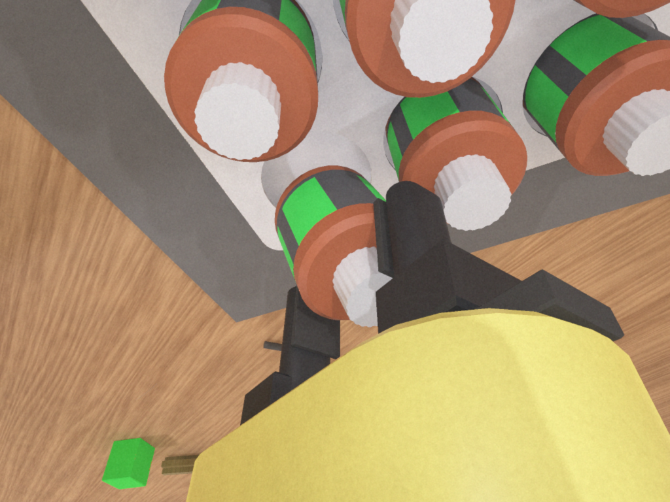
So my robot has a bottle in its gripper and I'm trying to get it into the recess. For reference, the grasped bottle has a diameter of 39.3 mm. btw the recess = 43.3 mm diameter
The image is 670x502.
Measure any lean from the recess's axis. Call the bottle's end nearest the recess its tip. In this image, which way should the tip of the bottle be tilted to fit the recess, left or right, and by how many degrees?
Right, 15 degrees
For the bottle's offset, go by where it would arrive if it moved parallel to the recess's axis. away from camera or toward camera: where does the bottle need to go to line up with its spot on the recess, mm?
toward camera, 4 mm
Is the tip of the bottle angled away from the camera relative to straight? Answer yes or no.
yes
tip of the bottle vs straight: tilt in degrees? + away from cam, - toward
+11°
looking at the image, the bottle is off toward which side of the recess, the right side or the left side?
the right side
